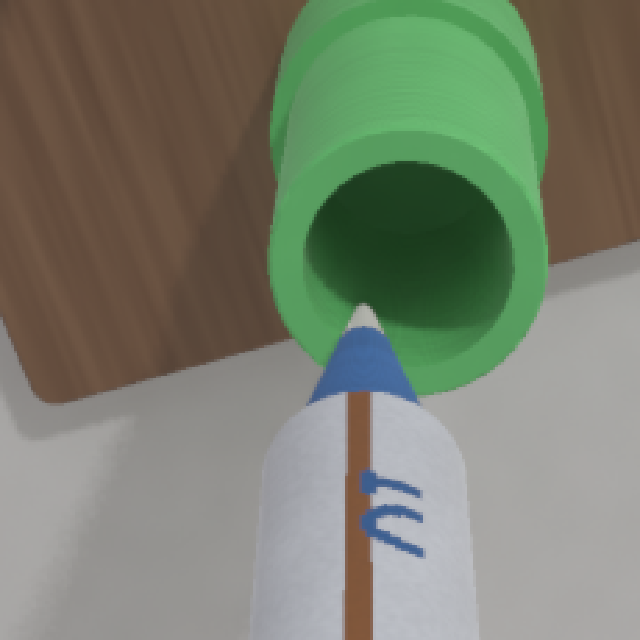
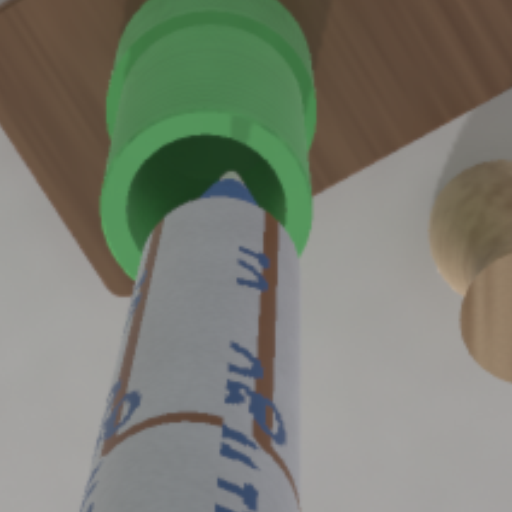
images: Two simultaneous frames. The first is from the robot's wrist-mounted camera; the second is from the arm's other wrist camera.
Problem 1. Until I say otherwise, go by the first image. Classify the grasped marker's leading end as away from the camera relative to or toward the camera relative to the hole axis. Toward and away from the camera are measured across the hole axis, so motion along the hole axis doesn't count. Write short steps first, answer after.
The first image: leading end at (363, 313), hole at (408, 267)
The second image: leading end at (231, 177), hole at (206, 210)
Let g be the gap along the axis, d the offset away from the first image's camera, and s the offset to the right in the first image
s ≈ -4.2 mm
In the first image it looks 4.4 mm out along the axis: 0.34 g + 0.94 d + 0.03 s = 4.4
In the second image it looks -4.3 mm out along the axis: 0.35 g - 0.9 d + 0.24 s = -4.3
Solving: g = 1.5 mm, d = 4.3 mm
Answer: Away
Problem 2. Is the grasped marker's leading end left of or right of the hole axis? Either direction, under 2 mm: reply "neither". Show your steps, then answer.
Leading end at (363, 313), hole at (408, 267)
Gap along the axis ≈ 1.6 mm
Pushed straight in, it lands at (364, 307)
Its miss has a component of 43.3 px left
Scale that way ≈ 10.31 px/mm
Offset = 43.3 / 10.31 = 4.2 mm
Answer: Left
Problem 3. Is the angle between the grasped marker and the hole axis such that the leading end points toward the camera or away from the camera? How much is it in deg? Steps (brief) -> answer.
Leading end at (363, 313)
50 mm back along its center line: (364, 576)
If it were straight, that would be at (352, 547)
The difference has a component of 29.3 px away from the camera
At about 11.44 px/mm, that's 29.3 / 11.44 = 2.6 mm
Its tail end leans asin(2.6 / 50) = 3° that way, so its leading end points toward the camera
Answer: 3° toward
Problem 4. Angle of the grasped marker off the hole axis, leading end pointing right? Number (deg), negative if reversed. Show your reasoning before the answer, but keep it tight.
Leading end at (363, 313)
50 mm back along its center line: (364, 576)
If it were straight, that would be at (352, 547)
The difference has a component of 12.9 px right
At about 12.78 px/mm, that's 12.9 / 12.78 = 1.0 mm
Its tail end leans asin(1.0 / 50) = 1° that way, so its leading end points left
Answer: -1
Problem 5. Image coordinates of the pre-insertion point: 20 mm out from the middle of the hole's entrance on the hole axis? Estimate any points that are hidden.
(408, 345)
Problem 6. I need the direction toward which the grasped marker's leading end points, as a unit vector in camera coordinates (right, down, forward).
[-0.03, -0.60, 0.80]
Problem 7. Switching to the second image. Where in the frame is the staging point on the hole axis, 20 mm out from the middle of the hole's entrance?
(203, 271)
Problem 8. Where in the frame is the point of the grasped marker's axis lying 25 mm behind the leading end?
(223, 243)
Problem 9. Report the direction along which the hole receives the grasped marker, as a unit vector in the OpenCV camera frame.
[0.06, -0.27, 0.96]
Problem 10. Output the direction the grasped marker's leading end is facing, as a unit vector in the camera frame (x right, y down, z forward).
[0.09, -0.23, 0.97]
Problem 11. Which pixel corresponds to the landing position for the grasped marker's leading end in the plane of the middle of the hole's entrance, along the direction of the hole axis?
(231, 173)
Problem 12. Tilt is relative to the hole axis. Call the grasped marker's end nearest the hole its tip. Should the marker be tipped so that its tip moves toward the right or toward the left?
Its tip should move toward the left.
